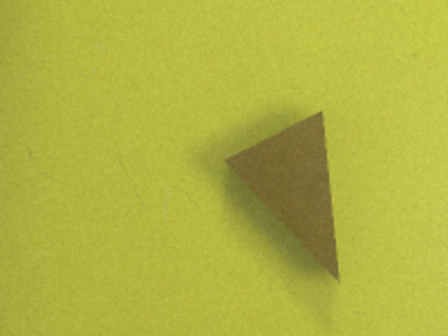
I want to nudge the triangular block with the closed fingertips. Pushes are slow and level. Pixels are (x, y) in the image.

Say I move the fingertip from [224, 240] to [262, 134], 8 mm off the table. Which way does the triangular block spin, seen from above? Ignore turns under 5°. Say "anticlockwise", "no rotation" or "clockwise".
clockwise
